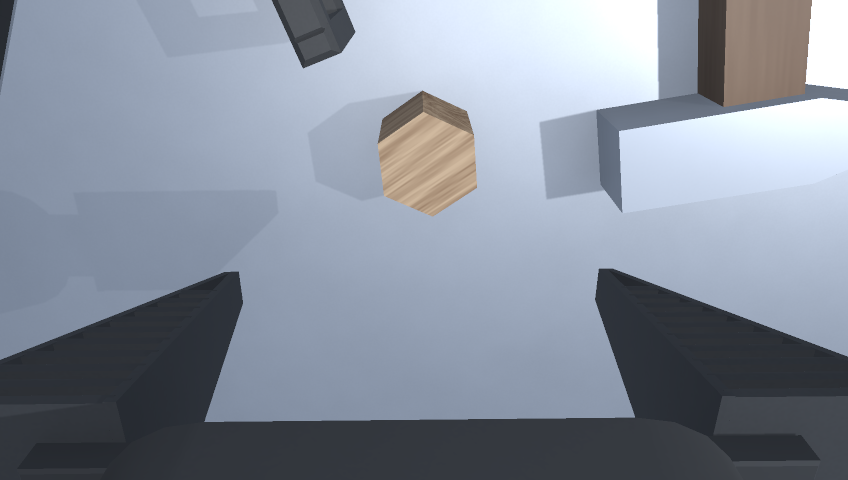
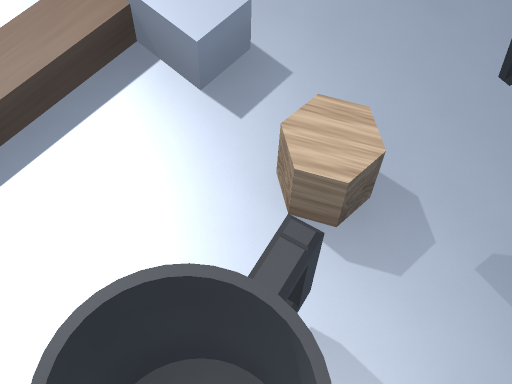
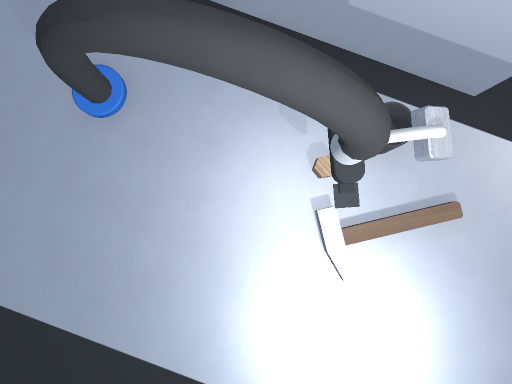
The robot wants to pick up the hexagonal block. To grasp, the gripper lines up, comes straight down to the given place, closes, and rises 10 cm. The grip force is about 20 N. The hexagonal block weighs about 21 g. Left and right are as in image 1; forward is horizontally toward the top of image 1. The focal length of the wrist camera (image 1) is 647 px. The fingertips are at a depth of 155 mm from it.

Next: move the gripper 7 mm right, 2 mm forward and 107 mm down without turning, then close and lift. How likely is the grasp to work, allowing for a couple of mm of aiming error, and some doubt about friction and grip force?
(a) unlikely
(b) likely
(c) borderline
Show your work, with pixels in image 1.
Open fingertips: [327, 149] and [546, 147]
Their height above the table: 12 mm
Way in: clear.
The fingers overlap it by 23 mm from their tips.
Width at the pads: 33 mm
Once gripped, the pads press on it head-on.
Weight: about 21 g
Center of mass: [427, 151], 1 mm horizontally from the middle of where it's gripped
The pads can hold that.
Answer: b
